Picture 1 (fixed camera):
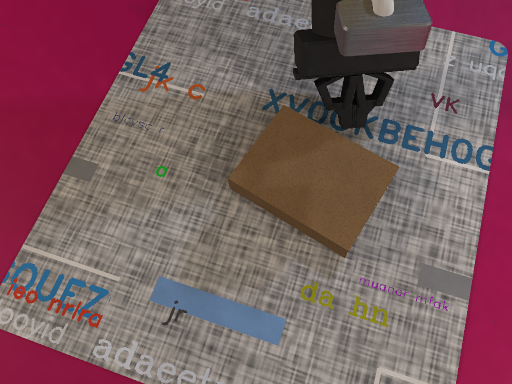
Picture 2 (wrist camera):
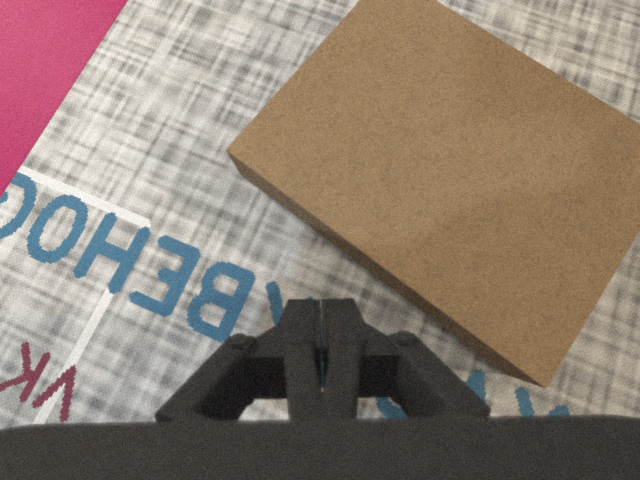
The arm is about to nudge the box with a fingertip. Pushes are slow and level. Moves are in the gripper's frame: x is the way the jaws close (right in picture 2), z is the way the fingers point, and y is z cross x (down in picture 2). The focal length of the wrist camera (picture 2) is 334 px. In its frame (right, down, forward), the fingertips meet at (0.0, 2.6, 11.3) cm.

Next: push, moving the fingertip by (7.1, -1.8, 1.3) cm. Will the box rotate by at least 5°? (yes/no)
yes

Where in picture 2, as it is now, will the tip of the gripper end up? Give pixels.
(522, 248)

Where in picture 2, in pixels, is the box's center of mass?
(443, 164)
